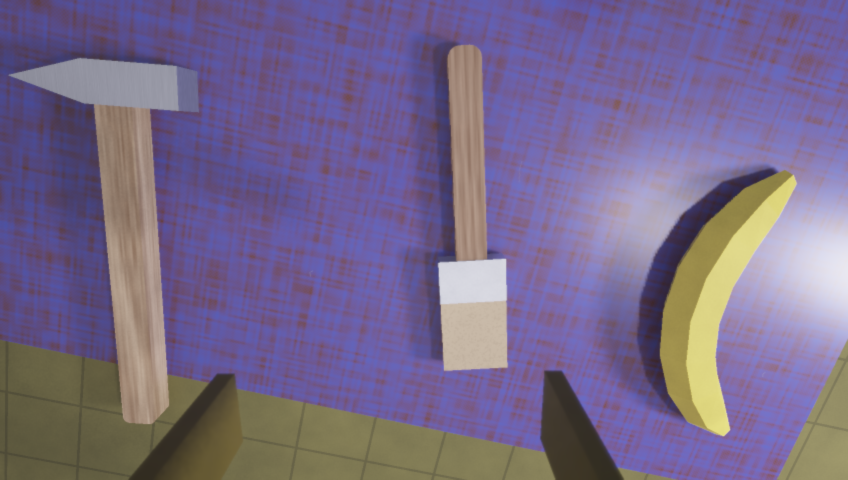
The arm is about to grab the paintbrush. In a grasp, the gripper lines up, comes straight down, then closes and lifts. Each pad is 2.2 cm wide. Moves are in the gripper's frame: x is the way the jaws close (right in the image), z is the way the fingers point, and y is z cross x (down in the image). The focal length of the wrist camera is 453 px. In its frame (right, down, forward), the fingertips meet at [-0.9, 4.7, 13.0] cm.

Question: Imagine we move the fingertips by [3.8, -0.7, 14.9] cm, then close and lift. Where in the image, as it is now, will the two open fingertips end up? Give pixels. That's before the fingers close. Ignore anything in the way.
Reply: [399, 246] and [542, 245]

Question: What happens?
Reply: It's held firmly, and lifts cleanly.

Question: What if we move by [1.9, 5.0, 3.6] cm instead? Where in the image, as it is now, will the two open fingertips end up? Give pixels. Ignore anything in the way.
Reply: [338, 465] and [558, 463]

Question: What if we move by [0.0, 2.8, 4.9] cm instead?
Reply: [295, 394] and [506, 392]

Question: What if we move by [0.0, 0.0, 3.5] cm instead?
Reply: [278, 346] and [516, 344]

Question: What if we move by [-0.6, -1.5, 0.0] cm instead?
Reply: [213, 358] and [521, 355]

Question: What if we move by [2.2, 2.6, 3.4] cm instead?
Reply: [341, 414] and [572, 412]

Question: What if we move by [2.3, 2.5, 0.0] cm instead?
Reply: [326, 477] and [613, 474]

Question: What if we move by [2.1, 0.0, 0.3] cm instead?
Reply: [316, 399] and [610, 396]

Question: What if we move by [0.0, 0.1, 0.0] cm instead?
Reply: [241, 409] and [540, 407]
